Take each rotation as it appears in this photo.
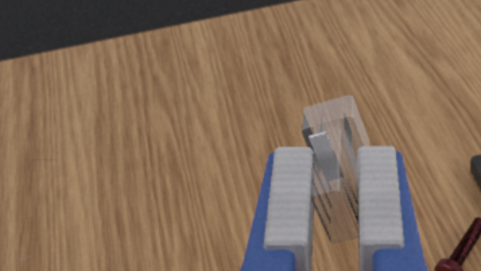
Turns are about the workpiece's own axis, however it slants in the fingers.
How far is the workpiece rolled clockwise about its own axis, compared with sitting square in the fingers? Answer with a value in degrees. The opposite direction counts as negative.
-17
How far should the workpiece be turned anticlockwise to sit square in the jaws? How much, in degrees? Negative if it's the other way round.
-17
